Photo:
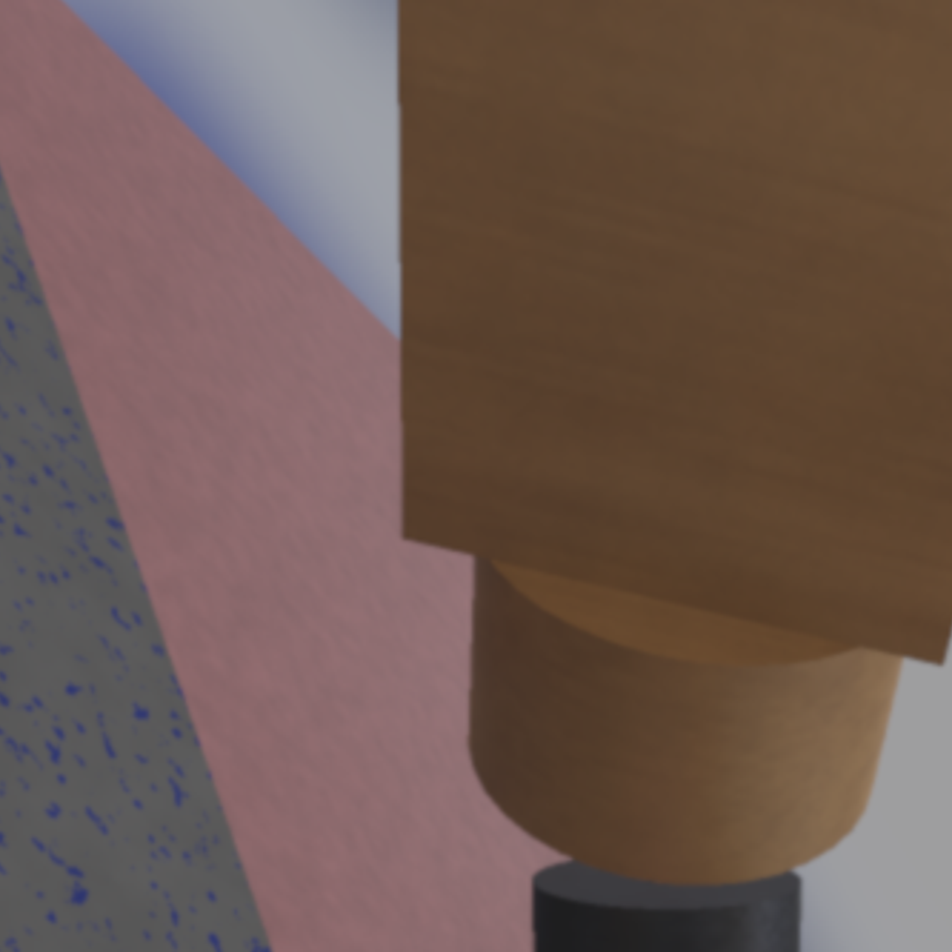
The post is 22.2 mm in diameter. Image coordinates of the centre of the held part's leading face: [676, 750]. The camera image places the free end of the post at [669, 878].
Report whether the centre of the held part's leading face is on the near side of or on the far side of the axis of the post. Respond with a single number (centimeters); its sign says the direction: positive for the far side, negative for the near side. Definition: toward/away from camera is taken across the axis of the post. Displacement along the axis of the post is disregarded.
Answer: -0.1
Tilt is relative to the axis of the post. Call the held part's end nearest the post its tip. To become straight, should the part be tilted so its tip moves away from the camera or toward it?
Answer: It should be tilted so its tip moves toward the camera.
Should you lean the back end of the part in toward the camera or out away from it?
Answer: away
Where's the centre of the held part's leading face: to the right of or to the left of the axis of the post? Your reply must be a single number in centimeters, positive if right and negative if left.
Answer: 0.0
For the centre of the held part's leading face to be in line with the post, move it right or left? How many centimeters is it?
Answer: 0.0 cm
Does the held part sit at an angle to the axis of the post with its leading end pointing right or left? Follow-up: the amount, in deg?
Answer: left, 5 degrees
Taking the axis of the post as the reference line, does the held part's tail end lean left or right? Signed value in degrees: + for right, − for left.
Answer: 5
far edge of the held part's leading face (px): [688, 636]
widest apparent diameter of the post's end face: 269 px
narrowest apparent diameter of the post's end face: 57 px
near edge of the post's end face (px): [668, 908]
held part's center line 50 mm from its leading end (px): [759, 139]
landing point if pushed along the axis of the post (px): [675, 879]
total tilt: 31 degrees
